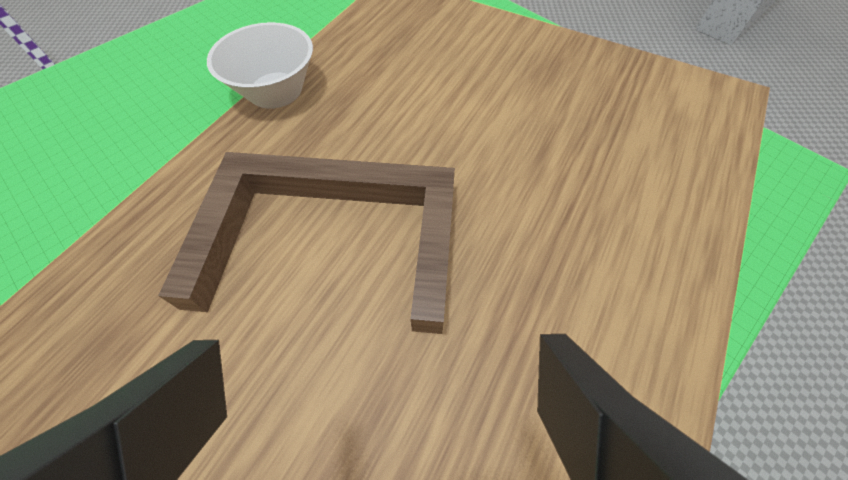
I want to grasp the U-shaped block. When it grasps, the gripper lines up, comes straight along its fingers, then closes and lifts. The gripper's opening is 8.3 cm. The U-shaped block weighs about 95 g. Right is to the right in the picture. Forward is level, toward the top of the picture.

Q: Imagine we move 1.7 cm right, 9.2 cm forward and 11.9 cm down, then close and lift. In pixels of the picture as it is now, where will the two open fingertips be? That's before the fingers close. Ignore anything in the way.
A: (369, 267) and (497, 265)

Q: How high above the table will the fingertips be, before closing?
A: 1.2 cm

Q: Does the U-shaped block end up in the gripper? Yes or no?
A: Yes

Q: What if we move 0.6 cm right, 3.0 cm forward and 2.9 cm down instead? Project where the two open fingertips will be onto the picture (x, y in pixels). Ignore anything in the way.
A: (296, 309) and (523, 305)

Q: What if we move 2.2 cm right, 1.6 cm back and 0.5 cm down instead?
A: (301, 446) and (626, 440)

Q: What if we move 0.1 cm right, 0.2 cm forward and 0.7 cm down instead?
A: (240, 376) and (533, 371)

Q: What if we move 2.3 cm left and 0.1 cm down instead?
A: (139, 380) and (450, 374)
